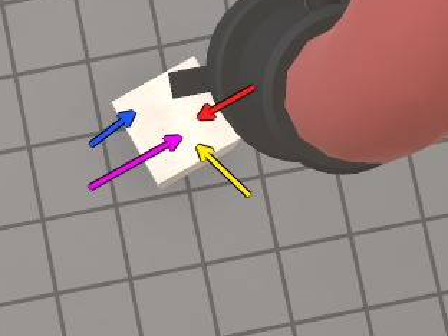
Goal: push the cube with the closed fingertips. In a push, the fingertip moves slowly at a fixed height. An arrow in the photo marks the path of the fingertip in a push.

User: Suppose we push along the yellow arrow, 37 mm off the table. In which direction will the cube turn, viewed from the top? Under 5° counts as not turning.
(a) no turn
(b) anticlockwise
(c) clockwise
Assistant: a
